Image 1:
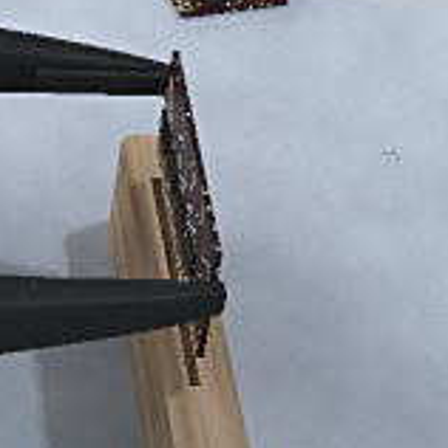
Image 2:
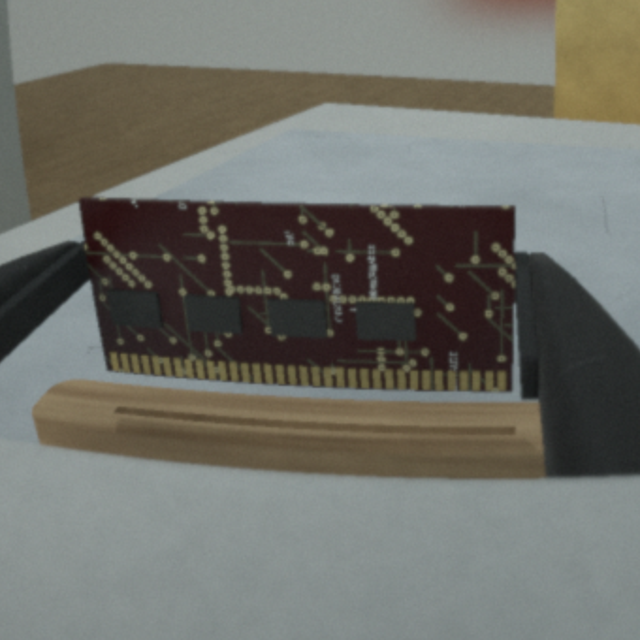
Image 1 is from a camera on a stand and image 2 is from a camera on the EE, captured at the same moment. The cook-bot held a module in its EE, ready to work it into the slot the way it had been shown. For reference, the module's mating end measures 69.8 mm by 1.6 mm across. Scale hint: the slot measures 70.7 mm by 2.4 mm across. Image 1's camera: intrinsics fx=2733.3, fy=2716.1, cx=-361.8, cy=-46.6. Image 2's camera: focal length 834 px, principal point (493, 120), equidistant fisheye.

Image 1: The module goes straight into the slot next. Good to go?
Yes. It's lined up and straight, so guide it straight in.
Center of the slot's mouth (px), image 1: (174, 276)
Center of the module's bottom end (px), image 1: (179, 250)
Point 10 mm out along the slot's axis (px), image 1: (180, 245)
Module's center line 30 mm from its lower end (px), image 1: (195, 152)
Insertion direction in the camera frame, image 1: [-0.01, 0.81, 0.59]
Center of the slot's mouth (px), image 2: (305, 425)
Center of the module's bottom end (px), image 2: (299, 384)
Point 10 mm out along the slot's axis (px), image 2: (299, 374)
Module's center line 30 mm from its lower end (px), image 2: (284, 213)
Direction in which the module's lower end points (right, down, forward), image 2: [0.00, 0.97, 0.22]
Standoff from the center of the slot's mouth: 8.1 mm
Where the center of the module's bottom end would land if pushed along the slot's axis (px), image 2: (304, 425)
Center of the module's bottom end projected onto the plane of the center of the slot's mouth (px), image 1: (174, 276)
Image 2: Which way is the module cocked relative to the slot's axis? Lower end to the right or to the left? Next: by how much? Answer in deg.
0°
